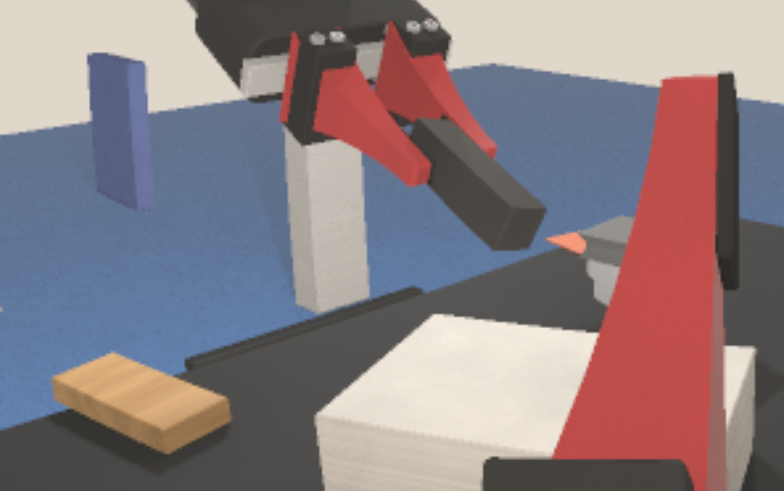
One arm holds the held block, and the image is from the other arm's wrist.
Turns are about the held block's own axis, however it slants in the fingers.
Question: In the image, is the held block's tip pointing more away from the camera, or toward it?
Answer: toward

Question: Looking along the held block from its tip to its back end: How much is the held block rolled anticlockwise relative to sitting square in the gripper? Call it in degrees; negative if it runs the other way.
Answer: -14.2

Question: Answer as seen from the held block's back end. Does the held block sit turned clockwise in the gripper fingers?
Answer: no
